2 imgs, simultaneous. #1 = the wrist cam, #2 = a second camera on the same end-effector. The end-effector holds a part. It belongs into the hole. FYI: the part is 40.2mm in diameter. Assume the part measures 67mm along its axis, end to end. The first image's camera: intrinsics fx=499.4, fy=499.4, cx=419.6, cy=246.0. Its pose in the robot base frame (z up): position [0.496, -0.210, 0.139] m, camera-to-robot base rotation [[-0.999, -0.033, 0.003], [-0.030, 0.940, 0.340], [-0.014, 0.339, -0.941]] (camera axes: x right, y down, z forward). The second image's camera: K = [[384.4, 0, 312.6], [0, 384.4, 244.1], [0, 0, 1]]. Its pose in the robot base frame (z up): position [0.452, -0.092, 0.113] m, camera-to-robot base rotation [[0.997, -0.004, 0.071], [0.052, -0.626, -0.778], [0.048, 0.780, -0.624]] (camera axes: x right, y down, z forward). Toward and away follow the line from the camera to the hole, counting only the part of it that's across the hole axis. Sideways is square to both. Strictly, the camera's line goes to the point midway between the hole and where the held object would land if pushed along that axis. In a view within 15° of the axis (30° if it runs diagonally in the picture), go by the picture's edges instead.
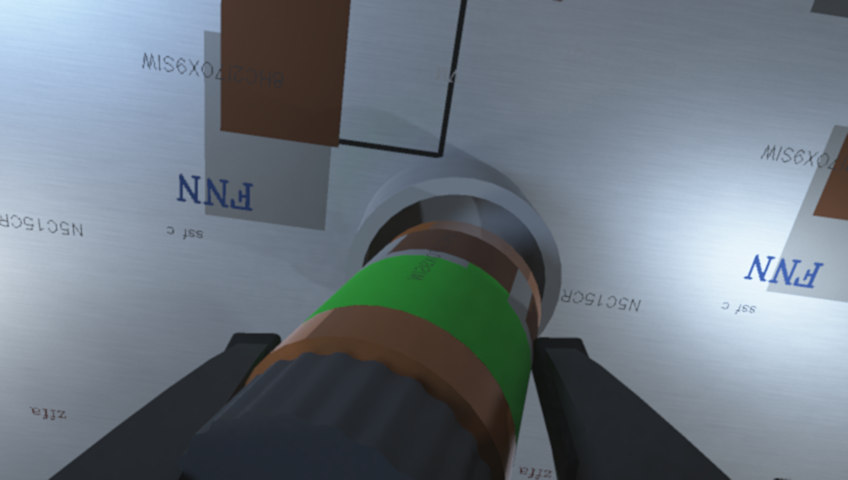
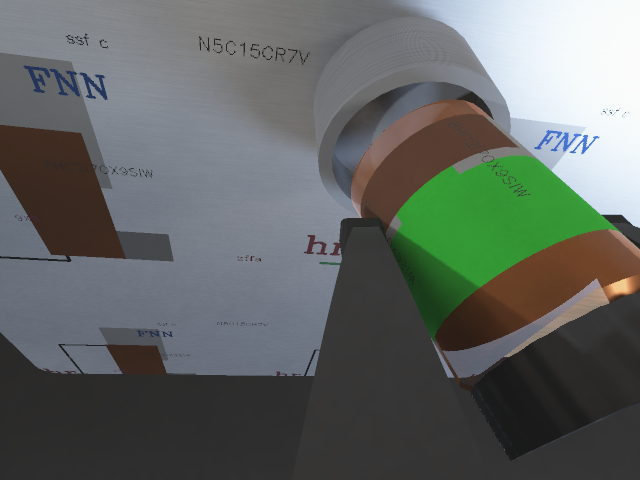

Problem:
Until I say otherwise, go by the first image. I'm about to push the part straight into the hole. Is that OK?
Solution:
Not yet. Tilt the part's tail end 17° right, pivoting on its leading end. Then push it straight in.
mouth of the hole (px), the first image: [452, 284]
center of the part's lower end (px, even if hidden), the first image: [454, 300]
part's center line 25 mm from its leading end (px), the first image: [422, 356]
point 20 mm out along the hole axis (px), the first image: [457, 324]
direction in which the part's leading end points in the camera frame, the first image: [0.30, -0.33, 0.89]
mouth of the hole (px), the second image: [411, 157]
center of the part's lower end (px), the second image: [416, 165]
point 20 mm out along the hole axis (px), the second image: [428, 208]
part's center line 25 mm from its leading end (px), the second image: [469, 231]
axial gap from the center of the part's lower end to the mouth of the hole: 5.4 mm
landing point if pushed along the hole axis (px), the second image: [412, 152]
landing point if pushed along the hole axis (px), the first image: [453, 290]

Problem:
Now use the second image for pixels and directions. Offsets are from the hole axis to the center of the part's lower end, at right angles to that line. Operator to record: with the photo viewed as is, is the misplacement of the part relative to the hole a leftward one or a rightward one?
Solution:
Rightward

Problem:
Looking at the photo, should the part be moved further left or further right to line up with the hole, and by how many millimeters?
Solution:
Further left, 0.6 mm
